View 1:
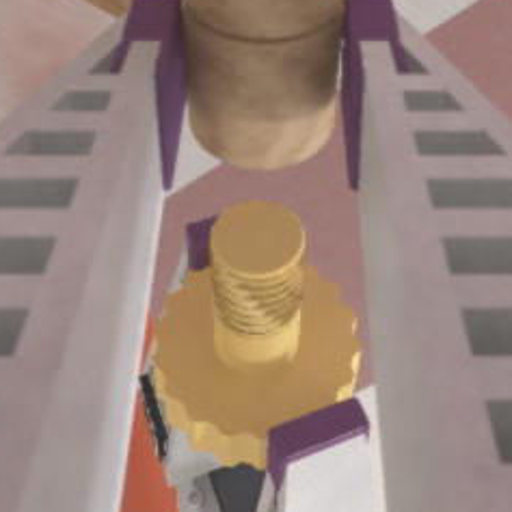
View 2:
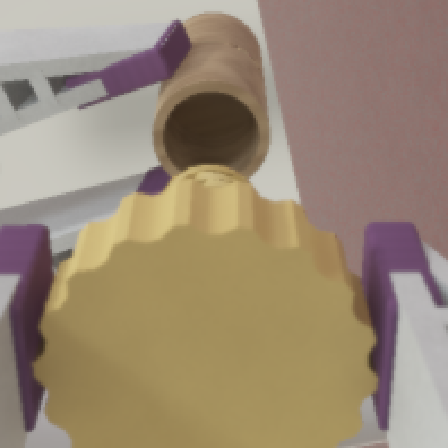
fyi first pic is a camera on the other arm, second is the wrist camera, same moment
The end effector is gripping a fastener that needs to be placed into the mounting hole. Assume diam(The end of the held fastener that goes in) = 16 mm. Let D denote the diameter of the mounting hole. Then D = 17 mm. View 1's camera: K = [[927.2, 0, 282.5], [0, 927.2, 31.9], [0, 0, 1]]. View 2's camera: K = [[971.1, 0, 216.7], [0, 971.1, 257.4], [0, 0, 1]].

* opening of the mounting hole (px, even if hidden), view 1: (261, 113)
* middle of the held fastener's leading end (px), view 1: (257, 235)
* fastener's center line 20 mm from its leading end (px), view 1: (256, 304)
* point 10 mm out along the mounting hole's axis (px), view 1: (260, 160)
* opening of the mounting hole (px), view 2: (211, 137)
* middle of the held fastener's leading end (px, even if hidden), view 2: (210, 211)
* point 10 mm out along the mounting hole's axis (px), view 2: (210, 160)
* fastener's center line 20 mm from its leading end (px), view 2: (208, 278)
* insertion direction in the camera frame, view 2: [0.01, -0.49, 0.87]
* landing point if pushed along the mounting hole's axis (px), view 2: (212, 138)
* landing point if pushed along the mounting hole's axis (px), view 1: (259, 113)
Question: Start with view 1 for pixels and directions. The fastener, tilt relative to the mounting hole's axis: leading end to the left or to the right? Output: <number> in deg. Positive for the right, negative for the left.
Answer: 0
